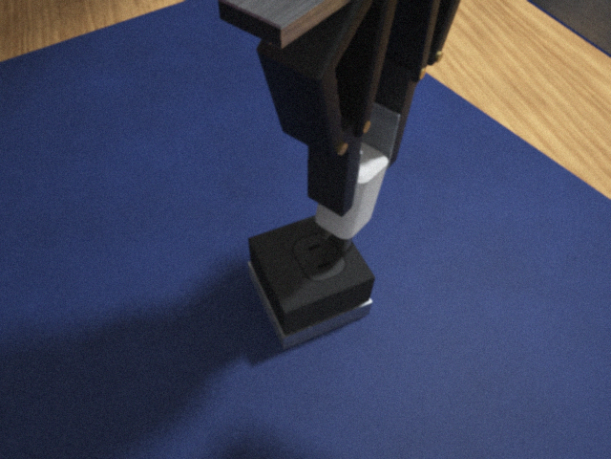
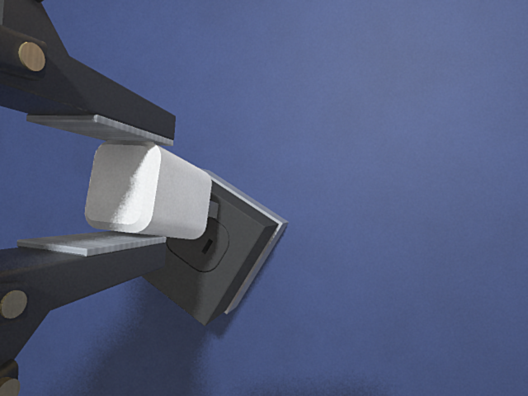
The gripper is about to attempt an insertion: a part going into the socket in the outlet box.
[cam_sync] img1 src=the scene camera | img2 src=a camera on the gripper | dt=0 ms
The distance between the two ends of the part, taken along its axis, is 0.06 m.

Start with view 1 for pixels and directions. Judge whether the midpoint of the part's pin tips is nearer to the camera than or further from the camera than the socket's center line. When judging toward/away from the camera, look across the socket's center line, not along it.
Further

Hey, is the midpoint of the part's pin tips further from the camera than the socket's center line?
Yes

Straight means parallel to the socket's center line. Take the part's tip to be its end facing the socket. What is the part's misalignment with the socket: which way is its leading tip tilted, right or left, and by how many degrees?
Left, 5 degrees

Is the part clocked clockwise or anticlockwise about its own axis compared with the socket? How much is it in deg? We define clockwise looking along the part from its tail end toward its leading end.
Anticlockwise, 28°

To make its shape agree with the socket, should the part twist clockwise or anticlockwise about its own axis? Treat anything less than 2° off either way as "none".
Clockwise

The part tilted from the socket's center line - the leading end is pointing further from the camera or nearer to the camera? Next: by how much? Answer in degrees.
Nearer, 6°

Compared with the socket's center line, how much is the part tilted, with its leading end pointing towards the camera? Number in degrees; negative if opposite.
6
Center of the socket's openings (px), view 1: (318, 256)
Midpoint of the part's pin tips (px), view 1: (336, 242)
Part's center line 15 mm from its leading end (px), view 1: (341, 223)
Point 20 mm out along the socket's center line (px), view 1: (320, 234)
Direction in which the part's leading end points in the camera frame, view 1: [-0.12, 0.67, 0.73]
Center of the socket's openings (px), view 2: (196, 238)
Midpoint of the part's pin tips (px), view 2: (203, 209)
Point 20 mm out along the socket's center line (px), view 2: (173, 242)
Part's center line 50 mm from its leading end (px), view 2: (136, 189)
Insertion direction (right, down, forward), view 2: [0.27, 0.02, 0.96]
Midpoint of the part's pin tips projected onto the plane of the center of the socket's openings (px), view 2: (203, 209)
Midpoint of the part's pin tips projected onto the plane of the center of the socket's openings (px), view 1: (336, 243)

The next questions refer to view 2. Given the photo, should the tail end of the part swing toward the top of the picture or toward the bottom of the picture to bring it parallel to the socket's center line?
Down

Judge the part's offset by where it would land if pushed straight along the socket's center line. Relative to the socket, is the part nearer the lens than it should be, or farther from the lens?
Nearer

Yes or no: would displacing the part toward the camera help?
No
